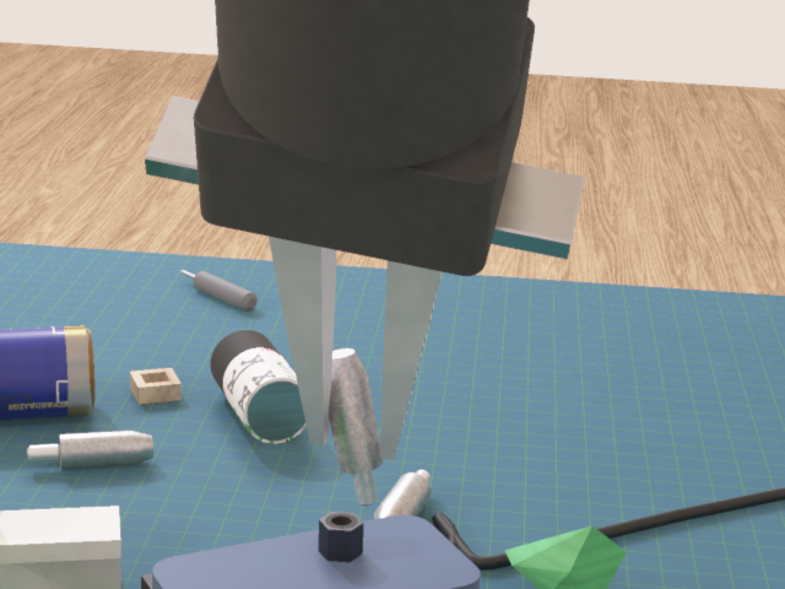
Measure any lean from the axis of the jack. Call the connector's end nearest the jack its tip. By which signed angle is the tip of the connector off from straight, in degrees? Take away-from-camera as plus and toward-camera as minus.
-5°
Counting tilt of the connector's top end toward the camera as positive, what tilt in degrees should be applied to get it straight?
5°
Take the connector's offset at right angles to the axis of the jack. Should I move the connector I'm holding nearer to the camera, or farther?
I should move it farther.
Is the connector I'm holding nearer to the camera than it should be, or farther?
It's nearer than it should be.
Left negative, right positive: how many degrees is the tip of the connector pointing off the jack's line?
12°
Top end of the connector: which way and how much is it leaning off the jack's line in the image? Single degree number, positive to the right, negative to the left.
-12°
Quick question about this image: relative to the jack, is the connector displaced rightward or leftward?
It's displaced rightward.
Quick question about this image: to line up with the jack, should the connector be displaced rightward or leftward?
It should be displaced leftward.
